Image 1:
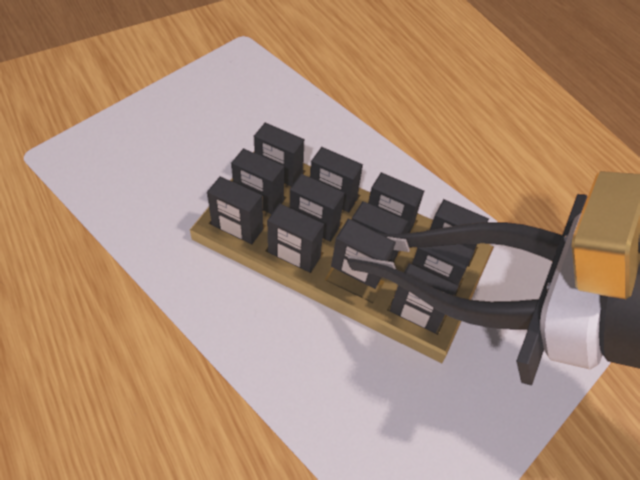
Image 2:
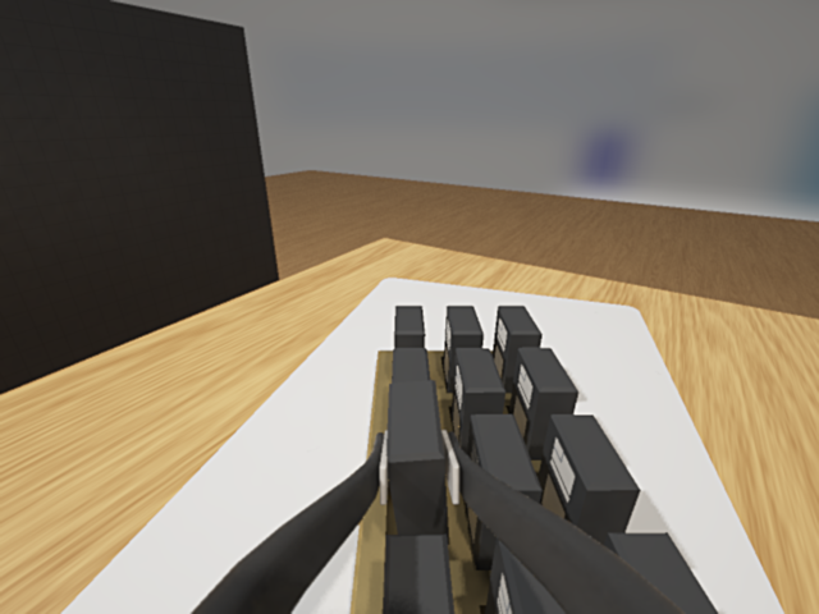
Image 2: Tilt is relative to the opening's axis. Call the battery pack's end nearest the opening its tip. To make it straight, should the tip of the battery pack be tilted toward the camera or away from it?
The tip should be tilted 3.6° toward the camera.
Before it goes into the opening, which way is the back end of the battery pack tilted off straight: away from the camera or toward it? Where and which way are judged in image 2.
The back end is tilted 3.6° toward the camera.
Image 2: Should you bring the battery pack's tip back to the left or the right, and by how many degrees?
The left, 5.2°
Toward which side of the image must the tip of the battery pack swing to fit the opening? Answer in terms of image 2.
Left
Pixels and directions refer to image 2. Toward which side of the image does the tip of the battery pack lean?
Right
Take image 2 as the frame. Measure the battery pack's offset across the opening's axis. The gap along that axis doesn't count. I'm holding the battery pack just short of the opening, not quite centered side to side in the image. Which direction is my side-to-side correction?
Leftward.
